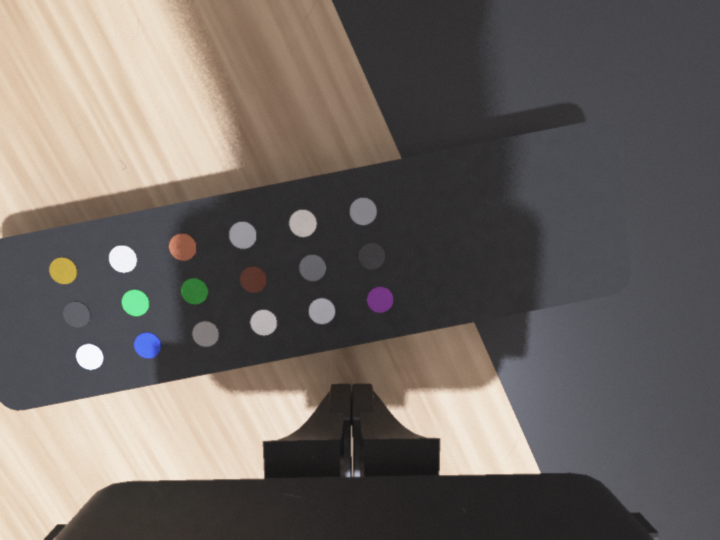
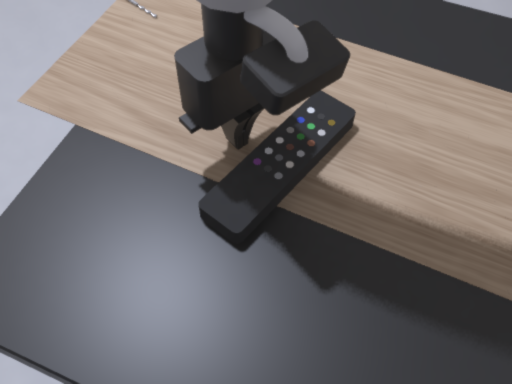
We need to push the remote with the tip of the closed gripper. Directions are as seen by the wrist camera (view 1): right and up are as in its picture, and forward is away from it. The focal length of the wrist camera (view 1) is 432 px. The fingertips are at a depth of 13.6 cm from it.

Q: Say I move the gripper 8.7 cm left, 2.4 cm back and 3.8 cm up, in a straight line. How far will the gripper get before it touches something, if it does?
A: About 2.5 cm
